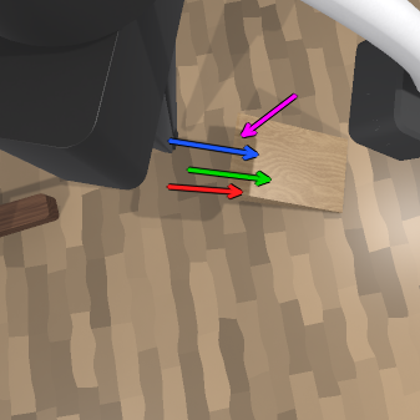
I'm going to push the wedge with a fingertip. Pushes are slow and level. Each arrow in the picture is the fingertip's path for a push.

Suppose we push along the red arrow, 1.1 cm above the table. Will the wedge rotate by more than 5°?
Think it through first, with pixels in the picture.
The push goes from (169, 186) to (239, 192).
In the picture, it goes mostly right.
The center of mass is at (274, 164).
The push's line passes below the center of mass.
Pushing right, below the center of mass, turns it counterclockwise.
Answer: Yes
